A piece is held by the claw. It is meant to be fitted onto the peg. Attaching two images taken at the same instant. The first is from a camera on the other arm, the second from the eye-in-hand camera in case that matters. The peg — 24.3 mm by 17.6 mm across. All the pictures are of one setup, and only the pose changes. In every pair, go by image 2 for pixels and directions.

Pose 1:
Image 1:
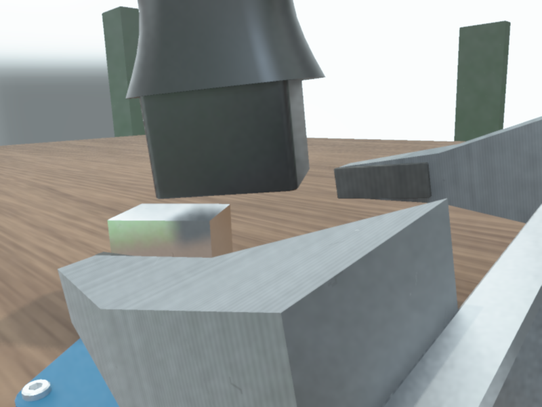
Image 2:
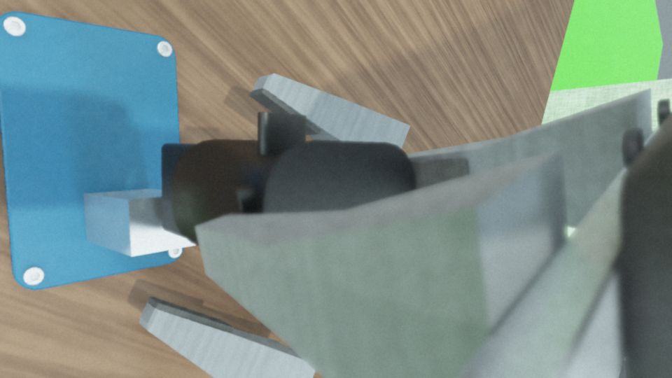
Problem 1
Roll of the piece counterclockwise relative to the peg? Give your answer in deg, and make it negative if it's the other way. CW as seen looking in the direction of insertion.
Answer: -1

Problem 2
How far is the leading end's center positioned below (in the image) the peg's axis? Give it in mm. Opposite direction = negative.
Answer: -14.1

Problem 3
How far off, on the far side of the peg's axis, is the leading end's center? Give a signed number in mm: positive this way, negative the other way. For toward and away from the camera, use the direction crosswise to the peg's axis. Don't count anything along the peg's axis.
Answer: 11.2
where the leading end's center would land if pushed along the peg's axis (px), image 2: (204, 185)

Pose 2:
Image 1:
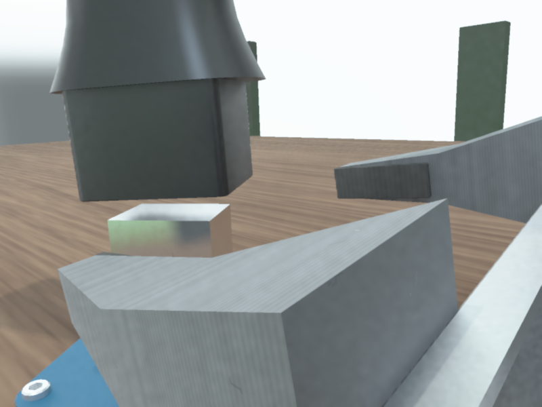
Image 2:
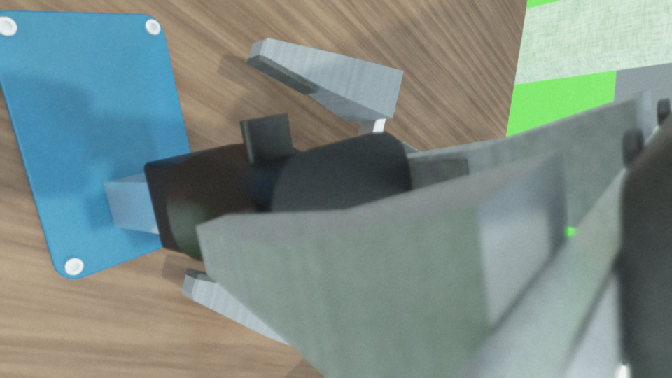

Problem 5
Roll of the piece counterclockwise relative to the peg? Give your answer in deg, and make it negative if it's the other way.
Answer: 0

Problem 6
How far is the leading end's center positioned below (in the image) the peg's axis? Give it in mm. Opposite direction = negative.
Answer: -2.0

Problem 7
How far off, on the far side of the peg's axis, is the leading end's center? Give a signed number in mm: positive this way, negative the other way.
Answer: -0.6
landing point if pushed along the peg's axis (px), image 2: (192, 193)

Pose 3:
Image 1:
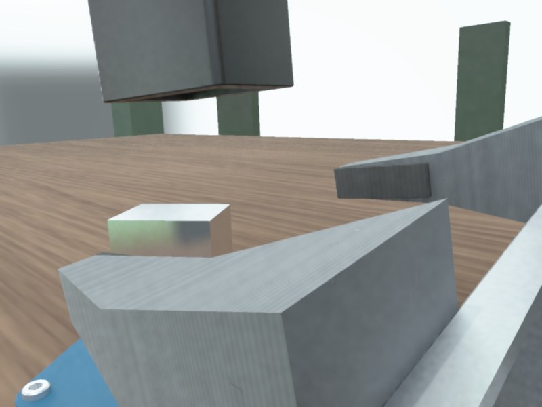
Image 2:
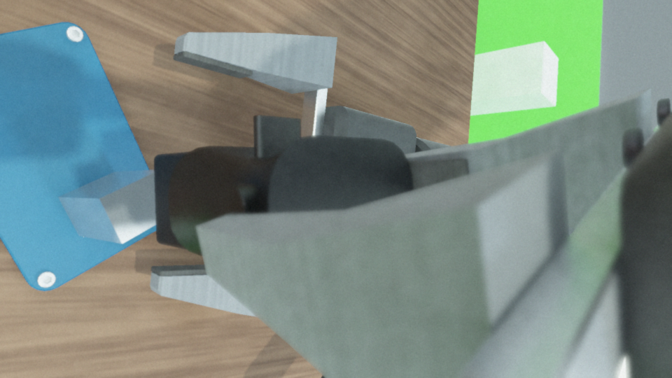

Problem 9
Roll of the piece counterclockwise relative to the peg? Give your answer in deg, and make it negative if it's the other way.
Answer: -23

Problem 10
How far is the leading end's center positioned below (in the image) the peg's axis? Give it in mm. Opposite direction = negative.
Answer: -3.8

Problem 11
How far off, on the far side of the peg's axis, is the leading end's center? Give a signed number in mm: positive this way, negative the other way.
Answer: 8.4
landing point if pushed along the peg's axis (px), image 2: (164, 195)

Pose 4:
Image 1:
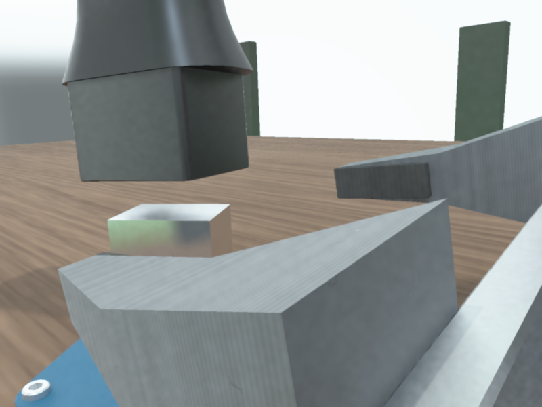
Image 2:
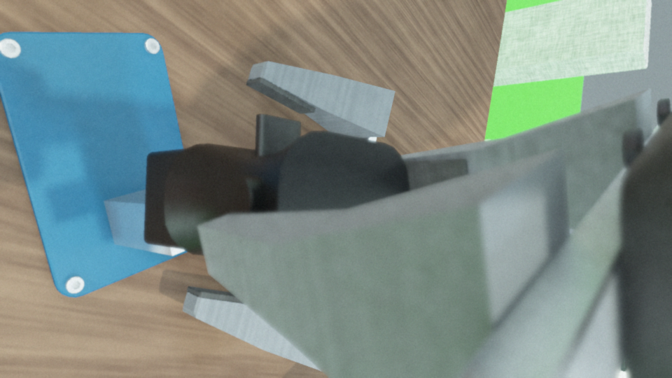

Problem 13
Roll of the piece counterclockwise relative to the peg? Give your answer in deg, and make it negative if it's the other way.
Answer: -17

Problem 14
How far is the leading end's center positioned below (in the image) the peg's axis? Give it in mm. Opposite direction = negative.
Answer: -6.9

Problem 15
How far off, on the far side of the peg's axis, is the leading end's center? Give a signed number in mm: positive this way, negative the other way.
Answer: -7.0
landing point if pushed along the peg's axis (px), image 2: (181, 198)

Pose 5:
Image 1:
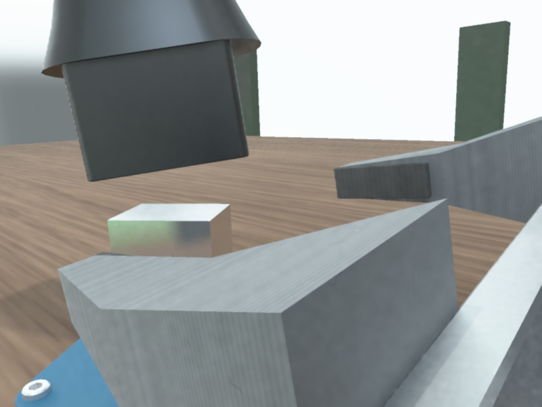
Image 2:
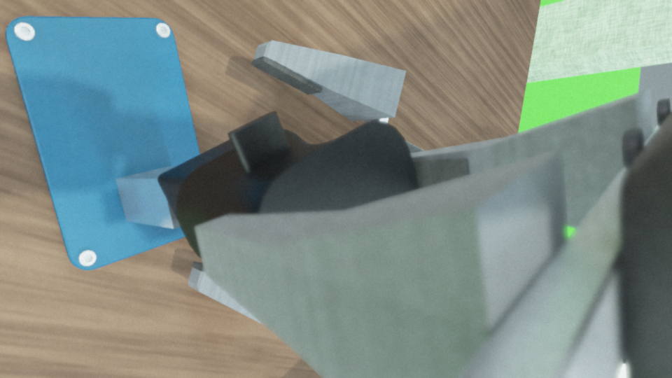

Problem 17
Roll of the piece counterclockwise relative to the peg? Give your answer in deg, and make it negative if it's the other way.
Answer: 14

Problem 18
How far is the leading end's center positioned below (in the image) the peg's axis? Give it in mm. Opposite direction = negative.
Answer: -2.0

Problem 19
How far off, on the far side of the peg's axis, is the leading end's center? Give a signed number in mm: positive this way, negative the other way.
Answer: 1.0
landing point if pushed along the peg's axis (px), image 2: (201, 189)

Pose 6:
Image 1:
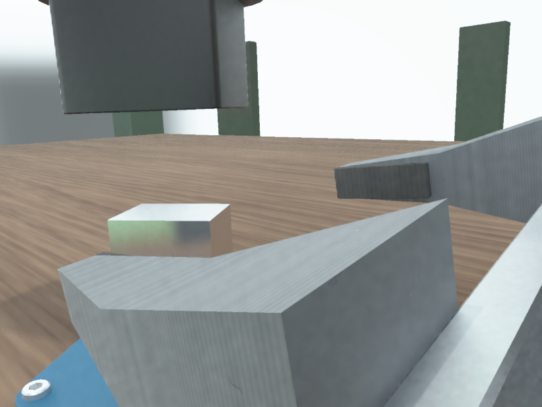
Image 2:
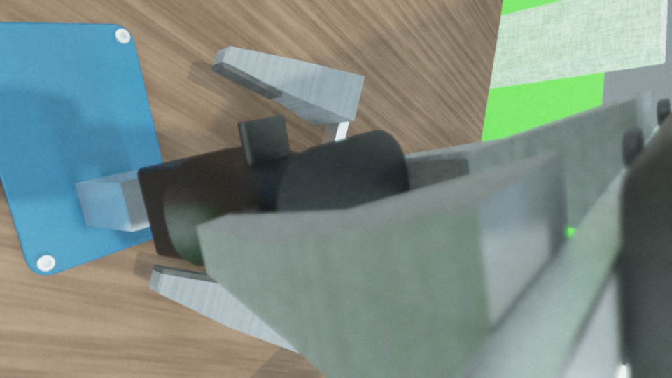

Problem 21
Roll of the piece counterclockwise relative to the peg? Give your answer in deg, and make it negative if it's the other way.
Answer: 0

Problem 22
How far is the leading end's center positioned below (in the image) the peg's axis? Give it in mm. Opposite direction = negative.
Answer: 0.0

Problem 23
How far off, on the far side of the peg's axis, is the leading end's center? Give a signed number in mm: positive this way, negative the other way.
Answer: 0.0
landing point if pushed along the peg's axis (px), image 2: (158, 198)
